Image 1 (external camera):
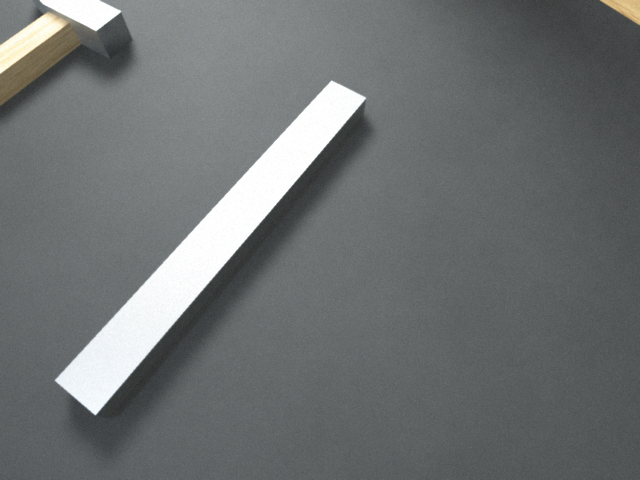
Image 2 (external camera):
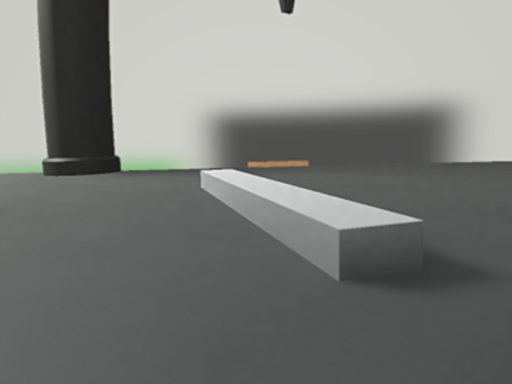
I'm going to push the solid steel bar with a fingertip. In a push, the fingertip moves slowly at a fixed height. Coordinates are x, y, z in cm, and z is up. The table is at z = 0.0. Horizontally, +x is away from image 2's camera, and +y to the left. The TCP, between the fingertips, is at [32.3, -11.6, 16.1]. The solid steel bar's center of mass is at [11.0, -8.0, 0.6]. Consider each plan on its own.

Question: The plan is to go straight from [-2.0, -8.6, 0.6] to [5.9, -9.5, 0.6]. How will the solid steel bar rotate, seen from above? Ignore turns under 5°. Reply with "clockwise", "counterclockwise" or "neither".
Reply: counterclockwise

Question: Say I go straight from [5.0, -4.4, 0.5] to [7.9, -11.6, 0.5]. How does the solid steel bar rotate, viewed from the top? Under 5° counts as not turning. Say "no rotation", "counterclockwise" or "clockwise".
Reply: counterclockwise

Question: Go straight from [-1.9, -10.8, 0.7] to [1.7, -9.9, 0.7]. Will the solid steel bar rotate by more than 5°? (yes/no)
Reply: no

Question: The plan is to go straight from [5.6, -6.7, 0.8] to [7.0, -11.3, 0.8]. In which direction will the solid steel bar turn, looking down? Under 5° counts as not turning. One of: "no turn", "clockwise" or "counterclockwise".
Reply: counterclockwise

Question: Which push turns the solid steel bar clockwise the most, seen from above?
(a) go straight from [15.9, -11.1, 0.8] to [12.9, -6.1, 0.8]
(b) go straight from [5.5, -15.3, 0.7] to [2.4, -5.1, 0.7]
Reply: (b)

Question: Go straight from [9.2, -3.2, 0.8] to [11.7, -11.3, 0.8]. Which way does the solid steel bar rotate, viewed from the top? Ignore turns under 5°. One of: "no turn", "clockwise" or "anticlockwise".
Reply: anticlockwise

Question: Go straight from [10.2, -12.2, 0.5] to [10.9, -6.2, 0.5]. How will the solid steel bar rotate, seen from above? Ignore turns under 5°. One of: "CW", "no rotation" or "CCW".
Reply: CW

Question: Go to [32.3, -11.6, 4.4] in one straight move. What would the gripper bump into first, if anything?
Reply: Nothing
